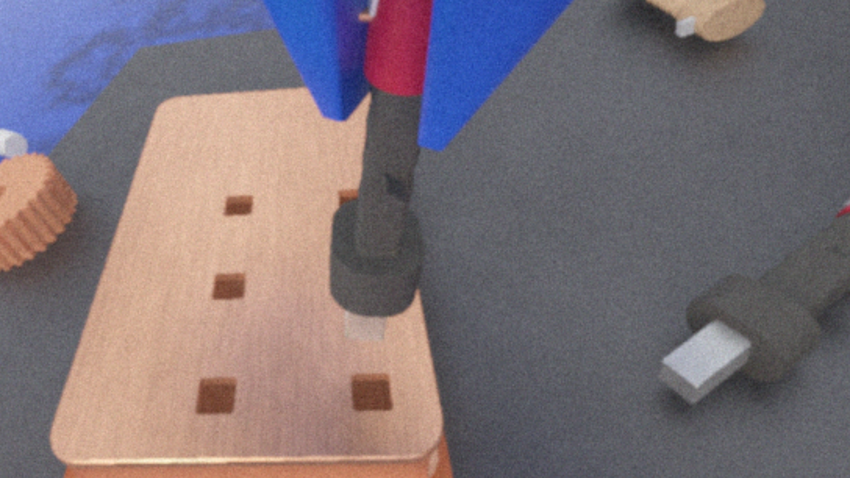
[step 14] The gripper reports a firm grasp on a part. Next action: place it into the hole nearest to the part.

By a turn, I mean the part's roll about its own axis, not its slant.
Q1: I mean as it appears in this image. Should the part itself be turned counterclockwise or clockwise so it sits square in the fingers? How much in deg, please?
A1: 25° clockwise
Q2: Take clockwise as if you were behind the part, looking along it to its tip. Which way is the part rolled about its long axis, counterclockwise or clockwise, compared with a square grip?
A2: counterclockwise
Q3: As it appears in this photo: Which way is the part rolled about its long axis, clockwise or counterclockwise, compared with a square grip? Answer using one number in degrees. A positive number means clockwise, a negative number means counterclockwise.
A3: -25
